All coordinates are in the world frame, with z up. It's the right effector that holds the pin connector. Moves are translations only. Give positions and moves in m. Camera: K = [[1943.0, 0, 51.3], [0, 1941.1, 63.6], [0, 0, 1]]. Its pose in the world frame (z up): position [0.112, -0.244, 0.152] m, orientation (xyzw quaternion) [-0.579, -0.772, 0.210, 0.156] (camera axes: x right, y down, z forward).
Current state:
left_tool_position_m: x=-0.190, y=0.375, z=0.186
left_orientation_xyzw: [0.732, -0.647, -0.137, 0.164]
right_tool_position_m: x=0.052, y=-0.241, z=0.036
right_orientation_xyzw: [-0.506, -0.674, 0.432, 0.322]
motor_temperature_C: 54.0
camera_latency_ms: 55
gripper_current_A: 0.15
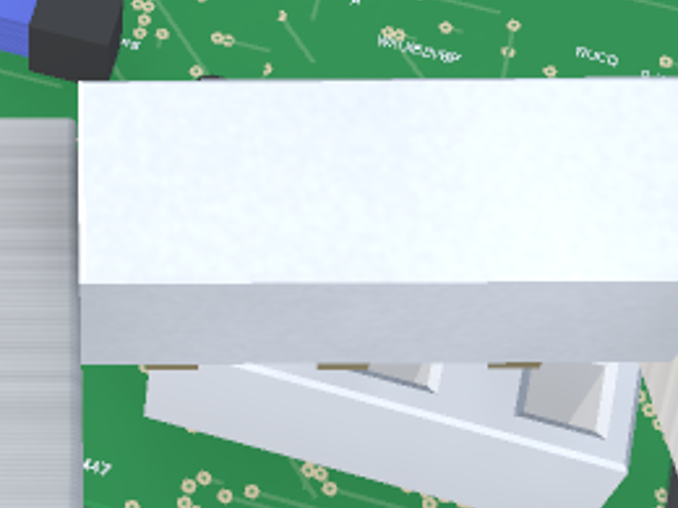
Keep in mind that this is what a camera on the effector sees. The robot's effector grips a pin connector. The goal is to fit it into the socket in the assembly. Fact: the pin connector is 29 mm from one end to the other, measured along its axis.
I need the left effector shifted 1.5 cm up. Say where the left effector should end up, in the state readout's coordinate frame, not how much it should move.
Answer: x=-0.190, y=0.375, z=0.201
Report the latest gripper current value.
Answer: 0.15 A
